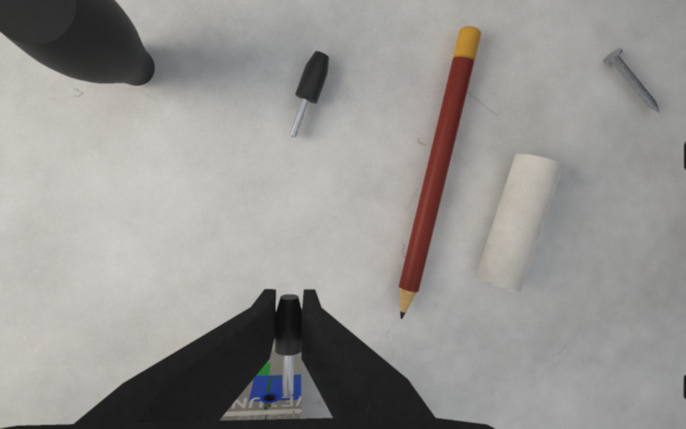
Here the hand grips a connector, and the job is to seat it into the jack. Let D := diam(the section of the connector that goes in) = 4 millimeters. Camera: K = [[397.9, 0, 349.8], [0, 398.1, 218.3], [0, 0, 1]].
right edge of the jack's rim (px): [276, 397]
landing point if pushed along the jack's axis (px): [287, 397]
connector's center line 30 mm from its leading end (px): [289, 318]
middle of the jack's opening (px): [269, 397]
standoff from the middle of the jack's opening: 1.2 mm
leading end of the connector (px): [287, 395]
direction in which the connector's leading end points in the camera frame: [-0.03, 0.99, 0.11]
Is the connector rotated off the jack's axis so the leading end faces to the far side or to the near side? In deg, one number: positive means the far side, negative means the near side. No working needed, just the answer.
0.0
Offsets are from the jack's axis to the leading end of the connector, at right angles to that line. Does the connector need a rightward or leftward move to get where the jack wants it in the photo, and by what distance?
Leftward, 6.7 mm
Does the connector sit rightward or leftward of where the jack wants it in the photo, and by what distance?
Rightward, 6.7 mm
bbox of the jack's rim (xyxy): [263, 394, 276, 401]
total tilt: 0.0 degrees
